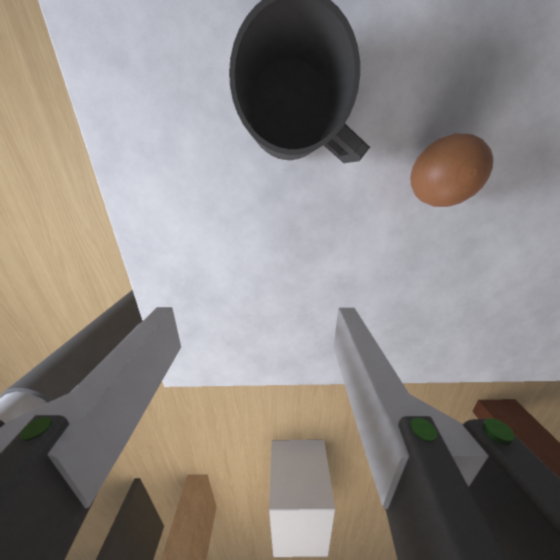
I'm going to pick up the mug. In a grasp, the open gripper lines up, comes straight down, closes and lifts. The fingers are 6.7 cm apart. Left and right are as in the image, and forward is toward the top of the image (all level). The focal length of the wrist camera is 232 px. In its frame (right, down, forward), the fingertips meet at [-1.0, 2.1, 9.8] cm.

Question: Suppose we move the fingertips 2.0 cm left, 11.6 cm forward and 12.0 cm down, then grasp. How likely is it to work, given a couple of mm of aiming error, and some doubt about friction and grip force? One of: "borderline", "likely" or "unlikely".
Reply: likely

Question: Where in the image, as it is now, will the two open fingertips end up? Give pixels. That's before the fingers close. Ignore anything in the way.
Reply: [187, 81] and [285, 81]

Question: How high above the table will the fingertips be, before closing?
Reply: 7.4 cm

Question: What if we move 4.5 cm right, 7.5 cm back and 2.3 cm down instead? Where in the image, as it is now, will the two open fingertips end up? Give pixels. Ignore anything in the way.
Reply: [282, 401] and [386, 401]

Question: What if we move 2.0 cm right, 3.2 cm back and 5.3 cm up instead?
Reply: [192, 541] and [436, 542]

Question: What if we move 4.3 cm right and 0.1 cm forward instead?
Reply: [278, 325] and [437, 326]

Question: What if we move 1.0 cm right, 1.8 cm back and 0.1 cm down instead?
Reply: [206, 357] and [352, 358]

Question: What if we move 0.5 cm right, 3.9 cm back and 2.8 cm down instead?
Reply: [216, 352] and [327, 353]

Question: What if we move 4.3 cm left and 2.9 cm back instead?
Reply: [98, 378] and [239, 379]

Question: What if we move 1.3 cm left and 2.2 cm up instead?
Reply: [112, 368] and [312, 369]

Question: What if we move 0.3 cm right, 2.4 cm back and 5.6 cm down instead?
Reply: [221, 306] and [319, 306]
